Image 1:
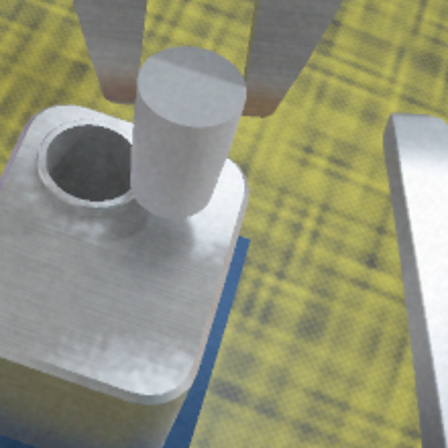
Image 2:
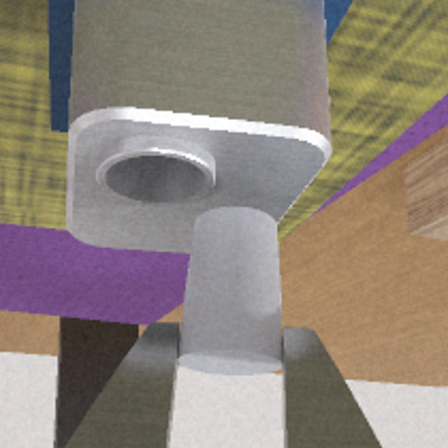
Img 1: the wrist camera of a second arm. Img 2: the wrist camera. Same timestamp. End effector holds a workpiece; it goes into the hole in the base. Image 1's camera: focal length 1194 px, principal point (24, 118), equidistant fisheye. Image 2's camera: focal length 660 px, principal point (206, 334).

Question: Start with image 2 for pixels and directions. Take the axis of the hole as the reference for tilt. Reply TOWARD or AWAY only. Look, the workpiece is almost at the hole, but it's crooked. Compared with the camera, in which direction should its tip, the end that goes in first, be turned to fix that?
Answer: TOWARD

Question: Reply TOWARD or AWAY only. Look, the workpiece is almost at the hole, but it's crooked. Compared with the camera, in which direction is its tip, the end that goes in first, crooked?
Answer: AWAY

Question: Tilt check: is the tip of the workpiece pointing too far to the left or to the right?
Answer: right

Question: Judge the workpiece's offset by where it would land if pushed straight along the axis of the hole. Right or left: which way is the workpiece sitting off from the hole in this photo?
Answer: right

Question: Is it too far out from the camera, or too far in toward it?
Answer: Too far out from the camera, 7.7 mm.

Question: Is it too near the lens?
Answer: No
